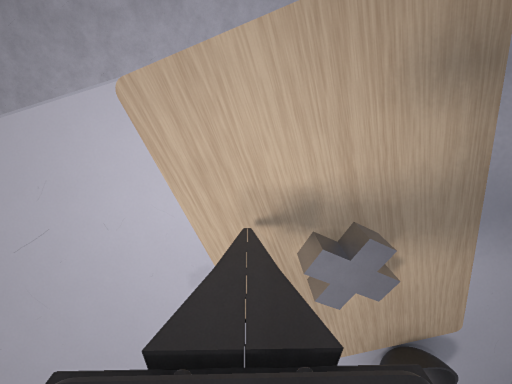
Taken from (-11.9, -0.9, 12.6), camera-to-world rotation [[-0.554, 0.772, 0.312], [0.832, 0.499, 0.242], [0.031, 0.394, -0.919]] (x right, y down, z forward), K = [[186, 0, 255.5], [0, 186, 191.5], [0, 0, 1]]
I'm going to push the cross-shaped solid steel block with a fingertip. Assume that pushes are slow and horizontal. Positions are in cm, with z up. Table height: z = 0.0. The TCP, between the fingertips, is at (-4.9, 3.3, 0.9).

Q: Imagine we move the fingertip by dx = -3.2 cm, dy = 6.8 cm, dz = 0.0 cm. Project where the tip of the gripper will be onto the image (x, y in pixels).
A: (341, 240)

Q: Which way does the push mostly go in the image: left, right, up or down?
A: right

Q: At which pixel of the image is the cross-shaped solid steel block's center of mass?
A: (346, 266)

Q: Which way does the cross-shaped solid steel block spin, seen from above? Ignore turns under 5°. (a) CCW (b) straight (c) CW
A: c
